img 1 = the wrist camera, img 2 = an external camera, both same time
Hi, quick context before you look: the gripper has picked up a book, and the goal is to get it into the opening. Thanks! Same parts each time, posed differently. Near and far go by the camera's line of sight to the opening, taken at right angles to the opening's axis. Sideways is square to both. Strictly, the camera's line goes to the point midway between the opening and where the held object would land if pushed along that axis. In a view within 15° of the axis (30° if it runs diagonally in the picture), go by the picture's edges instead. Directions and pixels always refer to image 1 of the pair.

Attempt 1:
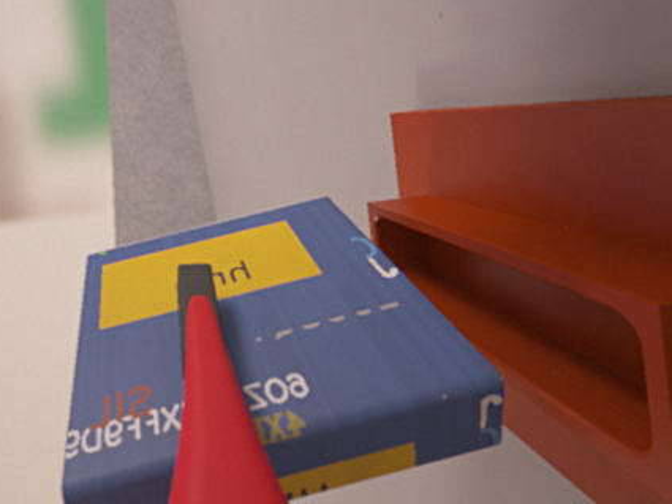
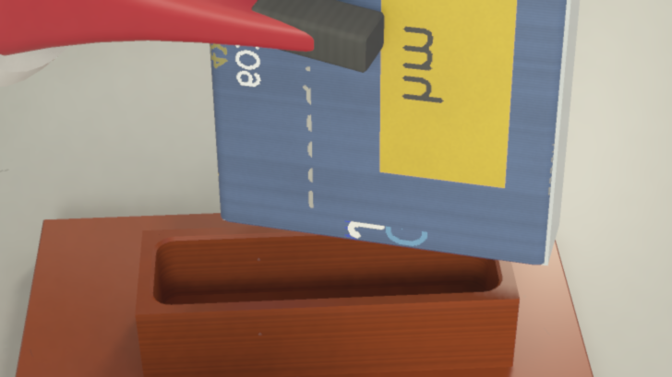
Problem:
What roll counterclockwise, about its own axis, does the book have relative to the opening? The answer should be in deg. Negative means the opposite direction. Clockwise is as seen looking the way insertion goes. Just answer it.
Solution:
-19

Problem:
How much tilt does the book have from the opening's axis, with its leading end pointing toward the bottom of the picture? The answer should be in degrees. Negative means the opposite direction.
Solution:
-6

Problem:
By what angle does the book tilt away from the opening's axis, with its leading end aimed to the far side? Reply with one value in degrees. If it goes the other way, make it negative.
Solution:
-3

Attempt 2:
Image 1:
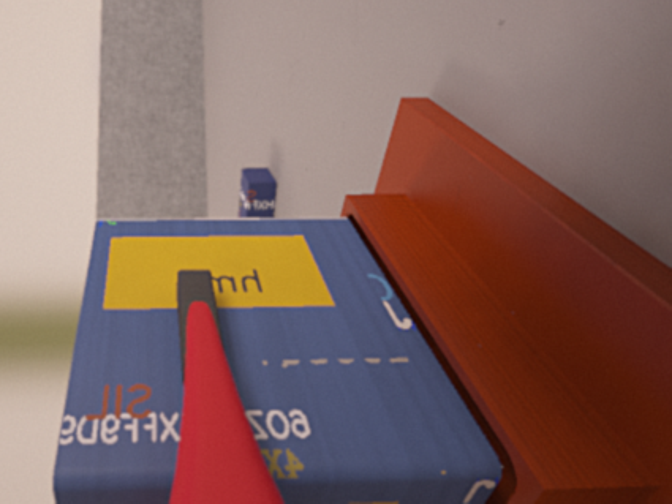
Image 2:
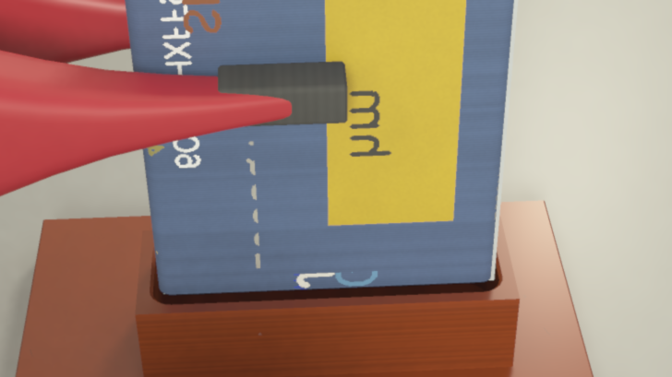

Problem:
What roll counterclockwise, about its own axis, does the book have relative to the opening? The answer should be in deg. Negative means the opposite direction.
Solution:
0

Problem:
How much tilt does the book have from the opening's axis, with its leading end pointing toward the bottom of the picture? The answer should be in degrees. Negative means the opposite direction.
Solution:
0

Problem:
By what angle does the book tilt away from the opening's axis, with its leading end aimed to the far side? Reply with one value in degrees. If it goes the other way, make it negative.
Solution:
0

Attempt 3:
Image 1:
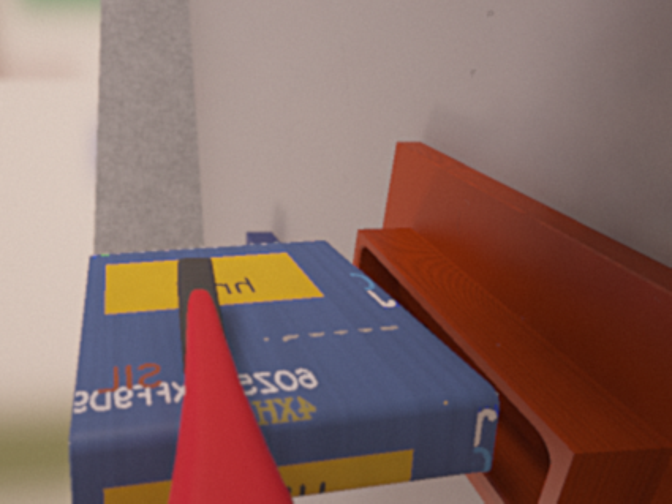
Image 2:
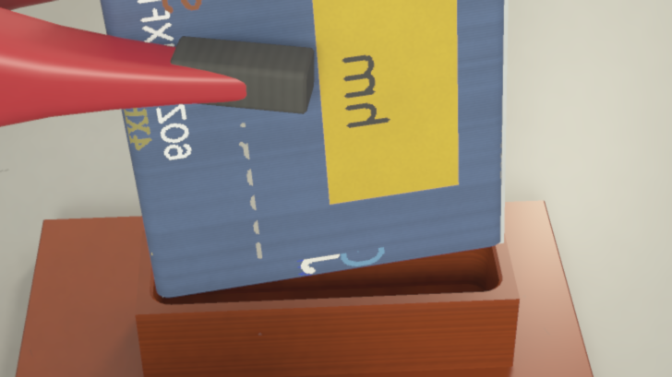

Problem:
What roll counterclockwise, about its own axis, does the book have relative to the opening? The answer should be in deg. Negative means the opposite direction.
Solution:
+7

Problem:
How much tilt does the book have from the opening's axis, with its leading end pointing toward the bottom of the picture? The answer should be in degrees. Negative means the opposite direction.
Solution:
-3

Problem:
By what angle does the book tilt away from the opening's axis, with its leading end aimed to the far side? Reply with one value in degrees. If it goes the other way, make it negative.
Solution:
+2

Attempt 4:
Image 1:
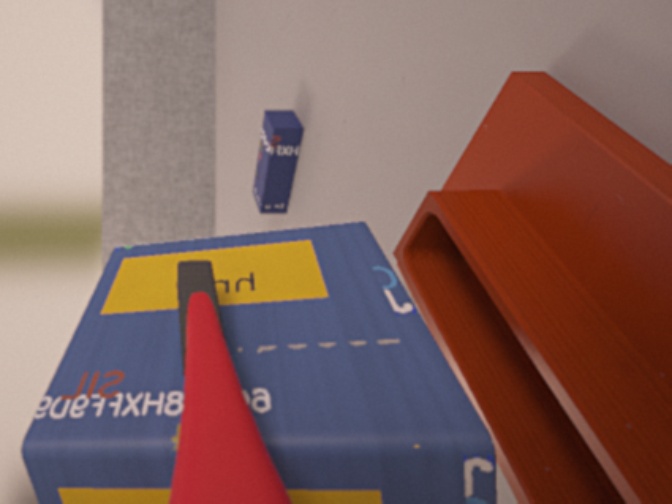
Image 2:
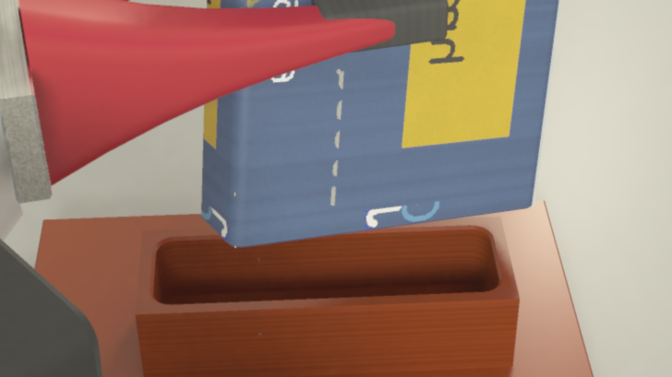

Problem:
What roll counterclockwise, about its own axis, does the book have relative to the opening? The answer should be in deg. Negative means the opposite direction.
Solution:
+23

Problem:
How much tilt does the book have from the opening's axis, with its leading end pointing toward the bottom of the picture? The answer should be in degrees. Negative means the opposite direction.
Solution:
-2

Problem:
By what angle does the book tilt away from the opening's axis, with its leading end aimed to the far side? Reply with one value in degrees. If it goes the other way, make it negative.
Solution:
-16
